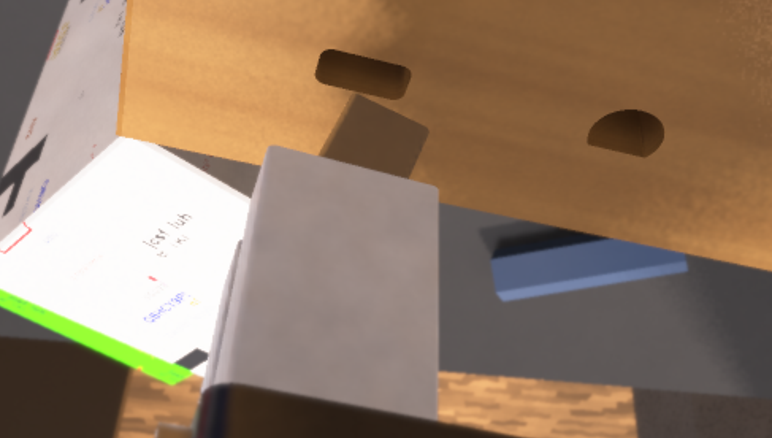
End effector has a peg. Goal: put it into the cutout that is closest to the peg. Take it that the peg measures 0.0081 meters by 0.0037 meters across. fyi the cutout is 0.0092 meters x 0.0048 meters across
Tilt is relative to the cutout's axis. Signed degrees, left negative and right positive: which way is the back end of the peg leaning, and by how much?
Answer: -16°
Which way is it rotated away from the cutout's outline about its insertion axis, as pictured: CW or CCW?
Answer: CW
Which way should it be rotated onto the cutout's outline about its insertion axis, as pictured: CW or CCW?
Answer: CCW
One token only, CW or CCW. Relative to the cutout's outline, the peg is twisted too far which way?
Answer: CW
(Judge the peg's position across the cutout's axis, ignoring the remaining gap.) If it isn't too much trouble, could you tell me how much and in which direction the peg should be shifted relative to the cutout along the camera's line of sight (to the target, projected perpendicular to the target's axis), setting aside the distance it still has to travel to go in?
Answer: 1.1 mm away from the camera
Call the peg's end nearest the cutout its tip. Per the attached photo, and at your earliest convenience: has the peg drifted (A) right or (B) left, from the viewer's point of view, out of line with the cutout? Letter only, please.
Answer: A
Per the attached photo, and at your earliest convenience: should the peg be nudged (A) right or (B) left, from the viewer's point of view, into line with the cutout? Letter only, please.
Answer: B
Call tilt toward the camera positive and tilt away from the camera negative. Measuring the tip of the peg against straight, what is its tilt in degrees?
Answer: -3°
